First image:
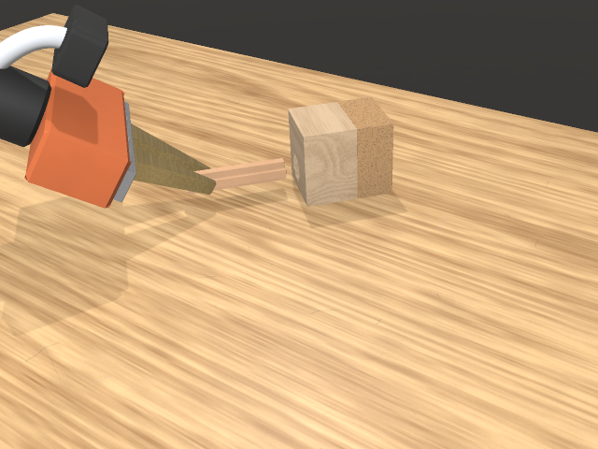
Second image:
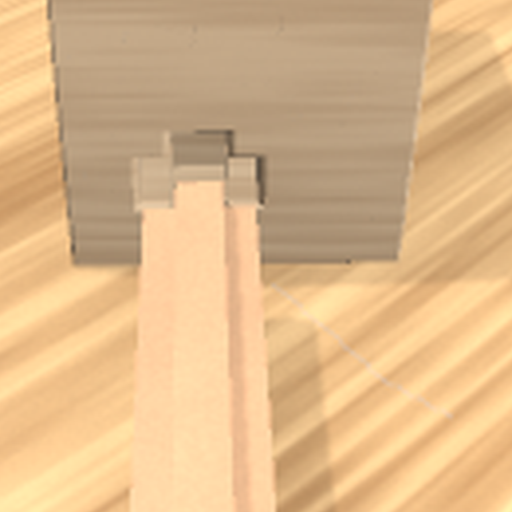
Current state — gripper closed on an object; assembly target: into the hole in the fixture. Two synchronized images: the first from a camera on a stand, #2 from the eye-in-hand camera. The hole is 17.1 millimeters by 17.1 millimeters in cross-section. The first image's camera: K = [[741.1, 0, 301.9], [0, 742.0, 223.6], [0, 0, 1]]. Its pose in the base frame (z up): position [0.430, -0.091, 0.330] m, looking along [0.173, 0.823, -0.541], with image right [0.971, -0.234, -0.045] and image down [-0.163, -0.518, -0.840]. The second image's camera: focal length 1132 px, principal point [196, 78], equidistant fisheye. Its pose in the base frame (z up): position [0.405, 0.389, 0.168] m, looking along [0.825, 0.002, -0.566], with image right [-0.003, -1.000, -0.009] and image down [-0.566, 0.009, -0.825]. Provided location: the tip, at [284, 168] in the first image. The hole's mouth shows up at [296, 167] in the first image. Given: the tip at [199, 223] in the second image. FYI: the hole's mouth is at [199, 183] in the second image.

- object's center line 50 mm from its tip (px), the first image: [217, 178]
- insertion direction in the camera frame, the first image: [0.97, -0.16, 0.17]
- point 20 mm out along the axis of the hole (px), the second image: [199, 282]
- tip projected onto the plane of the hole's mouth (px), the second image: [199, 179]
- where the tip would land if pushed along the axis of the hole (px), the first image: [296, 166]
